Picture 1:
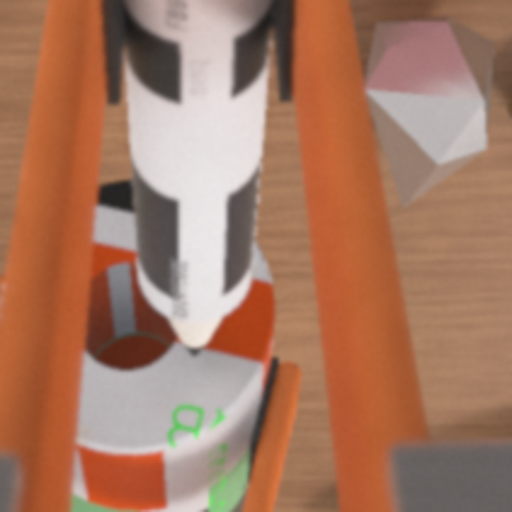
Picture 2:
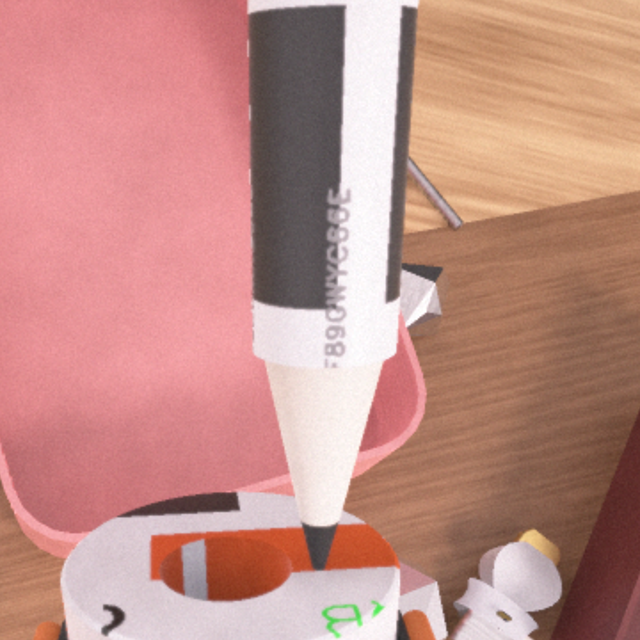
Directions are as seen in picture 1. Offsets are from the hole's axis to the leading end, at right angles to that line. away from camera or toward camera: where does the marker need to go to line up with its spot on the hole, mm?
away from camera, 8.0 mm
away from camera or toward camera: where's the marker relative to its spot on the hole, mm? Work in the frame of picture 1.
toward camera, 8.0 mm
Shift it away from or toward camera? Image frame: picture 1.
Away
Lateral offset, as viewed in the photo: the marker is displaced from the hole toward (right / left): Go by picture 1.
Right
